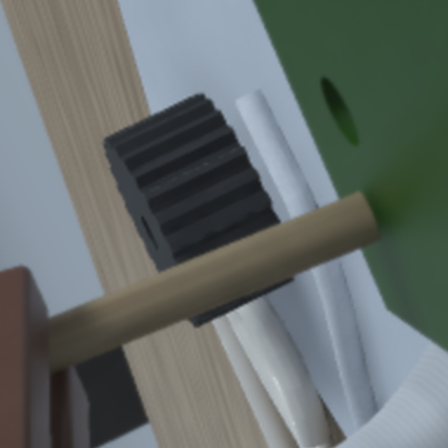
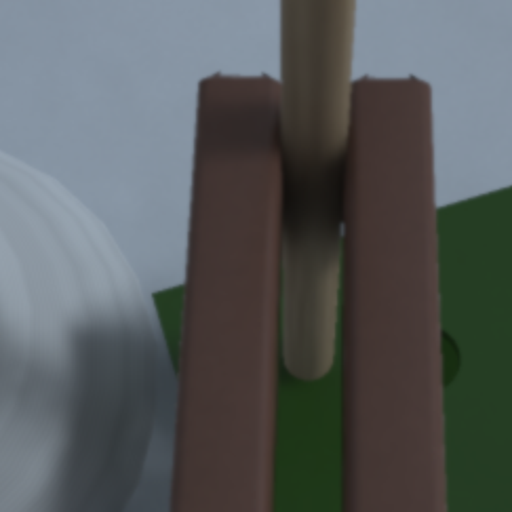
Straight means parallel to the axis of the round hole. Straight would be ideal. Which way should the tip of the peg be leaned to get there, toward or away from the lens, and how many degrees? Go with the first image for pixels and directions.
Away from the lens, 5°
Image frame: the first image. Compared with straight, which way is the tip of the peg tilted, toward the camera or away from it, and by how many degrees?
Toward the camera, 5°
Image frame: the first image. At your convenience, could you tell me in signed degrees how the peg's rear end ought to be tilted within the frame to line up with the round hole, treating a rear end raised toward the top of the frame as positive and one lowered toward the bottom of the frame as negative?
-4°
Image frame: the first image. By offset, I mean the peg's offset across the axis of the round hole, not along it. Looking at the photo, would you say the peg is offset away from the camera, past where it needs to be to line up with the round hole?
Yes
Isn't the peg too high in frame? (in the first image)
No
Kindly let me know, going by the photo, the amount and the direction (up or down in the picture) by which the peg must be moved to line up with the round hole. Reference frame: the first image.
Up, 9 mm
